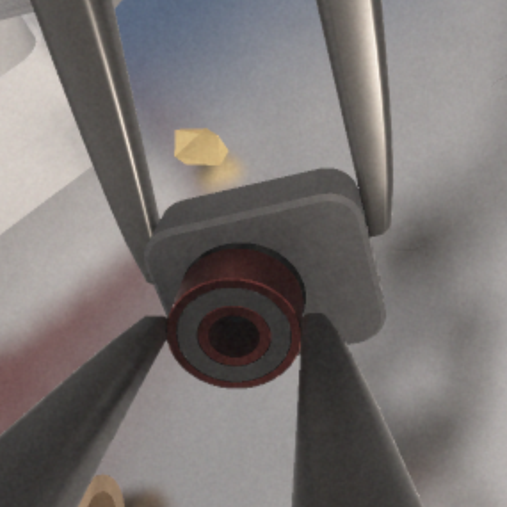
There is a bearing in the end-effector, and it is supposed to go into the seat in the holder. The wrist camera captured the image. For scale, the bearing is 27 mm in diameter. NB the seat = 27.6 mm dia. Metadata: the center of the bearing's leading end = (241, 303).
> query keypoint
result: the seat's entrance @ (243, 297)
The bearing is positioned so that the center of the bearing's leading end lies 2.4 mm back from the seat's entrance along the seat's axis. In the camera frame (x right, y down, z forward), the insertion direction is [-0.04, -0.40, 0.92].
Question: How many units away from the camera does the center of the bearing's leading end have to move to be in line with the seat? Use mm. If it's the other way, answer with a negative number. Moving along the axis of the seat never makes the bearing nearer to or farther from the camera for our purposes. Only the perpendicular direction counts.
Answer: 0.1
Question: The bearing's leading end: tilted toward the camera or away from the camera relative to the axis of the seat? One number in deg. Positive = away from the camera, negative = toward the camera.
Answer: 0
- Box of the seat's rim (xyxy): [180, 242, 305, 348]
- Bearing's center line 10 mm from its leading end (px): (235, 331)
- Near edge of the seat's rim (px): (254, 243)
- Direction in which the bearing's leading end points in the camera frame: [-0.04, -0.40, 0.92]
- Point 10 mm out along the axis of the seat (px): (238, 324)
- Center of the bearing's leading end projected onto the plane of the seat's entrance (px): (242, 296)
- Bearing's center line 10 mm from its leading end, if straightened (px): (235, 331)
